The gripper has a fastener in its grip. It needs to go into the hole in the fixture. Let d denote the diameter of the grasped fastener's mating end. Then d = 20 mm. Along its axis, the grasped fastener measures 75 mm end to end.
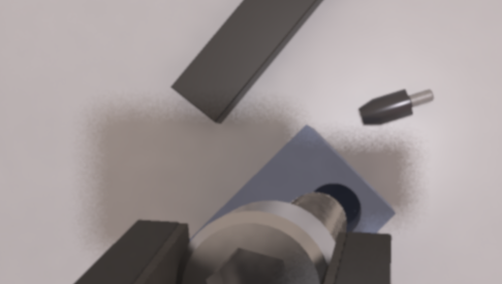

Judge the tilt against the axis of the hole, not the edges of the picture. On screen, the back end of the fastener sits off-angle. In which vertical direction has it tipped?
Down
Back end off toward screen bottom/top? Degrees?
Toward screen bottom, 4°
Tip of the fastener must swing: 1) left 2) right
1
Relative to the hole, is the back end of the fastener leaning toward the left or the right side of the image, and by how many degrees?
Toward the left side, 6 degrees
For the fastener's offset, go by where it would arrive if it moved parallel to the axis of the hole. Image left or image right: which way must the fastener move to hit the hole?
Image right
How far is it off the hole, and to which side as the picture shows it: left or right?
4 mm to the left
